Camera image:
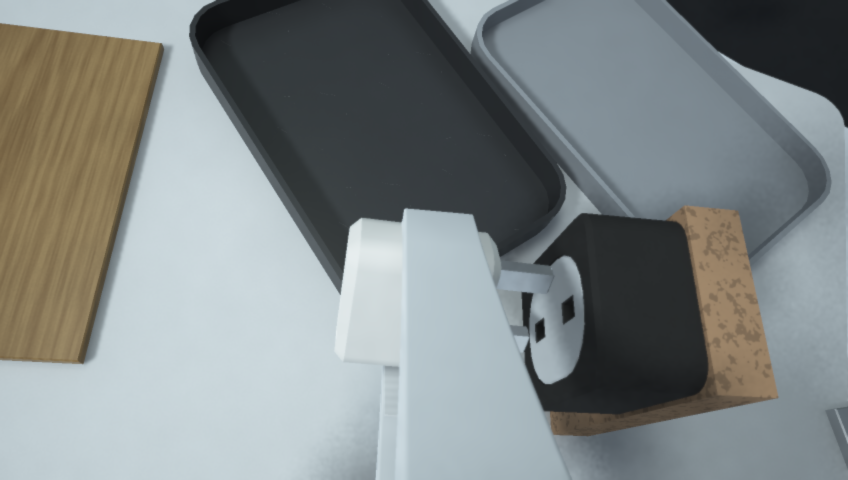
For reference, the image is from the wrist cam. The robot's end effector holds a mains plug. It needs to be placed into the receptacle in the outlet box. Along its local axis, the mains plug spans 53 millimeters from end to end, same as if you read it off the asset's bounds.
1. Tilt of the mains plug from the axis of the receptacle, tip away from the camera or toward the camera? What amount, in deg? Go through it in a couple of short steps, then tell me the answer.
If it were straight, the mains plug would be seen about 71° from end-on
It's seen about 70° from end-on
Its tail end leans 71 - 70 = 1° toward the camera, so its tip points away from the camera
Answer: Away, 1 deg
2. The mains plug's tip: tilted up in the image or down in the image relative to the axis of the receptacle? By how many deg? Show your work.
Tip at [537, 311]
50 mm back along its center line: [352, 292]
If it were straight, that would be at [352, 298]
The difference has a component of 6.0 px up in the image
At about 3.9 px/mm, that's 6.0 / 3.9 = 1.5 mm
Its tail end leans asin(1.5 / 50) = 2° that way, so its tip points down in the image
Answer: Down, 2 deg
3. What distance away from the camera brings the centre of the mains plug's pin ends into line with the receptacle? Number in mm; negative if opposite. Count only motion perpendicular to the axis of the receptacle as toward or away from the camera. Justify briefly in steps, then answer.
Tip at [537, 311], receptacle at [553, 320]
Gap along the axis ≈ 6.9 mm
Pushed straight in, it lands at [561, 312]
Its miss has a component of 8.3 px toward the camera
Scale that way ≈ 1.33 px/mm
Offset = 8.3 / 1.33 = 6.2 mm
Answer: 6.2
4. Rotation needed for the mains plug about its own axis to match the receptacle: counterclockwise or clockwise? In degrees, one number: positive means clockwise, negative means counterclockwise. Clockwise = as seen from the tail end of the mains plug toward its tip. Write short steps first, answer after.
Across its tip, its midline runs from [522, 347] to [553, 270]
Matched to the receptacle, that would run from [520, 324] to [558, 295]
So it's rolled about 31° counterclockwise
Answer: 31
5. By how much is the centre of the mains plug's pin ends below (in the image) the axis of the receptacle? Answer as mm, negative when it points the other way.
-2.4
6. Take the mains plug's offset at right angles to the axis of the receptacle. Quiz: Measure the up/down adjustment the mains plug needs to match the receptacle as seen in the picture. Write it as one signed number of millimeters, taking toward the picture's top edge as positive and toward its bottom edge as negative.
-2.4 mm
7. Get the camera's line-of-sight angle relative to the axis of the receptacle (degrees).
69 deg
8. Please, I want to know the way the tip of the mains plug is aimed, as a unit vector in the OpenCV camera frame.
[0.98, 0.12, 0.16]
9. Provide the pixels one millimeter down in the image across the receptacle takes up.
3.6
